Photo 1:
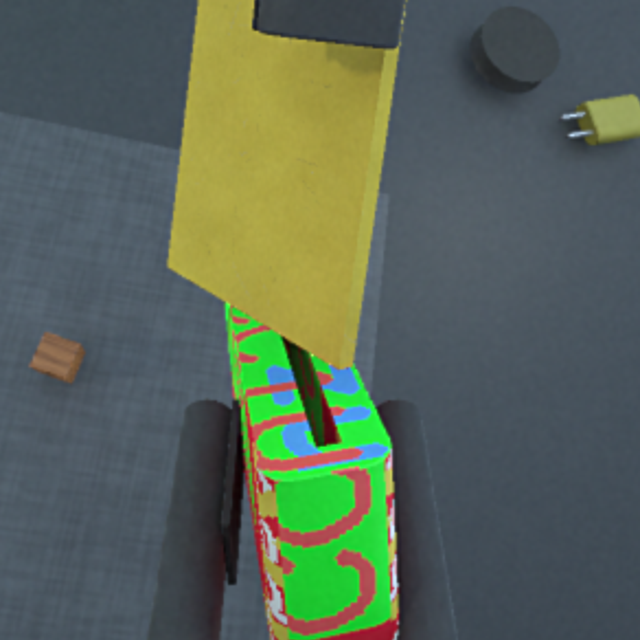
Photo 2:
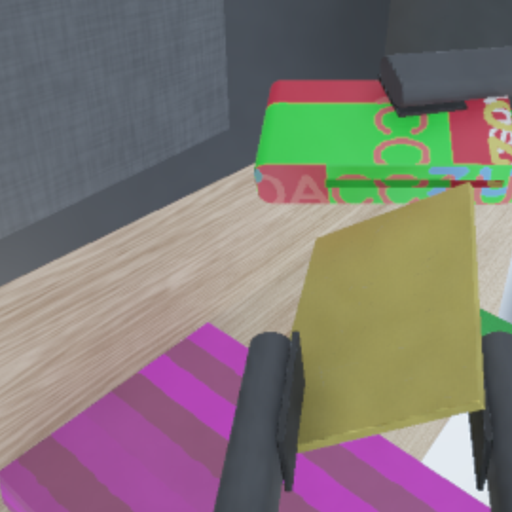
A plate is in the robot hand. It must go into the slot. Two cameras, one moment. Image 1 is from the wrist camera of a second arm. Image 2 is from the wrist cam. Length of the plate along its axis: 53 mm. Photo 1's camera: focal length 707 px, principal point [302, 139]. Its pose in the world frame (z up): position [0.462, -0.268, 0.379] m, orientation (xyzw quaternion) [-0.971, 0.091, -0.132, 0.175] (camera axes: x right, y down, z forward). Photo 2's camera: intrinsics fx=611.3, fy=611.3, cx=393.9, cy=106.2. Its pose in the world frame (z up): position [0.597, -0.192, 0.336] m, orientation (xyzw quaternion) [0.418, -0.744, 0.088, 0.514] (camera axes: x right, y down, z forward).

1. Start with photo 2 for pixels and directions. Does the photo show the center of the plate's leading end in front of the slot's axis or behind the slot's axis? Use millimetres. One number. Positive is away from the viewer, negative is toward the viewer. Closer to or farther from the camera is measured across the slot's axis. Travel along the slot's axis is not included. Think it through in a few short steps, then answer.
Photo 2: leading end at [391, 214], slot at [414, 183]
Photo 1: leading end at [246, 310], slot at [296, 349]
Let g be the gap along the axis, d the offset away from photo 2's camera, and s the offset to the right in photo 2
s ≈ -5.5 mm
In photo 2 it looks 6.9 mm out along the axis: 0.78 g + 0.63 d + 0.02 s = 6.9
In photo 1 it looks -6.7 mm across the axis (right is positive): -0.99 d + 0.17 s = -6.7
Solving: g = 4.3 mm, d = 5.8 mm
So: 5.8
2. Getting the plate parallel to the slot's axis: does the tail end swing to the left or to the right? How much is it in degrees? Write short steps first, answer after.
Leading end at [391, 214]
50 mm back along its center line: [367, 414]
If it were straight, that would be at [392, 445]
The difference has a component of 23.2 px to the left
At about 5.81 px/mm, that's 23.2 / 5.81 = 4.0 mm
Its tail end leans asin(4.0 / 50) = 5° that way, so its leading end points to the right
So: right, 5°
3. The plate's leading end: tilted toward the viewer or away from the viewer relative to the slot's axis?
away
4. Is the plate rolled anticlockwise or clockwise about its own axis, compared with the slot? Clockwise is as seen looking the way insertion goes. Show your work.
Across its leading end, its midline runs from [318, 240] to [471, 185]
Matched to the slot, that would run from [305, 208] to [479, 220]
So it's rolled about 30° anticlockwise
So: anticlockwise
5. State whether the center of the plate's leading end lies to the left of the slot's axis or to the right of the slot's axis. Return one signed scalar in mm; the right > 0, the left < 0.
-5.5
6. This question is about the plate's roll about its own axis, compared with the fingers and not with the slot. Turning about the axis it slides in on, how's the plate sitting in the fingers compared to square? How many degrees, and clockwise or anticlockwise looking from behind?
29 degrees anticlockwise
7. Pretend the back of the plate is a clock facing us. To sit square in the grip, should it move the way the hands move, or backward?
It should move the way the hands move, 29°.
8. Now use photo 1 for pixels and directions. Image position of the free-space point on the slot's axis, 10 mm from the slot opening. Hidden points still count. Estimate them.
[291, 282]
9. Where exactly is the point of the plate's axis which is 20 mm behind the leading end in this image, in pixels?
[264, 172]
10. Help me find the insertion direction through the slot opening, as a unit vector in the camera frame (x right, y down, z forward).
[0.07, 0.97, 0.22]
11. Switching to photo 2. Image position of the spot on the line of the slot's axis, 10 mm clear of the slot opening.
[415, 219]
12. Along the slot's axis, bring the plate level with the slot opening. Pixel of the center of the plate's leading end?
[391, 199]
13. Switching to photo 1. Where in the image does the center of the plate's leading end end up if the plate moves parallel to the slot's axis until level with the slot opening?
[248, 337]
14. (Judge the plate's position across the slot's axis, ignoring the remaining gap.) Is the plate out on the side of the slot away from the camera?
Yes
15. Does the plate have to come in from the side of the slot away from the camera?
Yes
